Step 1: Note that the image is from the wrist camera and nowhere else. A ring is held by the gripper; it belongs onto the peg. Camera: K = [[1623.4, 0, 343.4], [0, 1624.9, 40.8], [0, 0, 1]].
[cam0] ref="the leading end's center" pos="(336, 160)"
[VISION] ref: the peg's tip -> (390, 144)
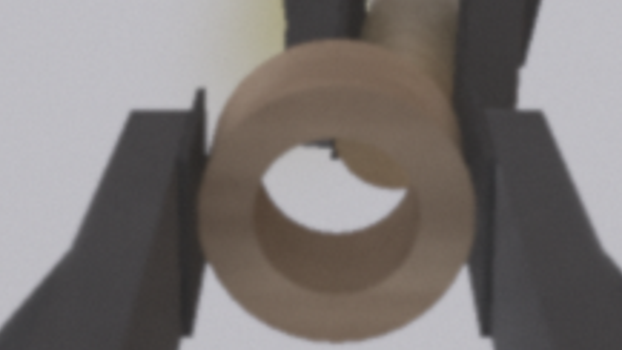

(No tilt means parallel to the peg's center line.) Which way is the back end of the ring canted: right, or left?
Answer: It's canted right.
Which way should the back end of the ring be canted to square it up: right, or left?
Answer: It should be canted left.
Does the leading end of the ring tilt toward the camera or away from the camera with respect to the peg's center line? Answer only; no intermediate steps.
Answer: Away
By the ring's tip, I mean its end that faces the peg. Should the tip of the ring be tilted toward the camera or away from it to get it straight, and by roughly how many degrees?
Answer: Toward the camera, 16°
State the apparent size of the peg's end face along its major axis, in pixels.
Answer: 113 px
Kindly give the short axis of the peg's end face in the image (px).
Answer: 93 px
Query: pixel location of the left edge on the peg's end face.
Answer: (335, 131)
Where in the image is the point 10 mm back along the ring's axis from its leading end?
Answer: (336, 210)
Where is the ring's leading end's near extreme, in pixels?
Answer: (360, 41)
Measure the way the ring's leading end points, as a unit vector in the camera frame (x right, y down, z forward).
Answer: [0.00, -0.28, 0.96]
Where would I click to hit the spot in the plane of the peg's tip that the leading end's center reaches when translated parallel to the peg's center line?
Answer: (342, 138)
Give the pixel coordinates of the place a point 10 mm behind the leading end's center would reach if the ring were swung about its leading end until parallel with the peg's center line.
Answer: (316, 240)
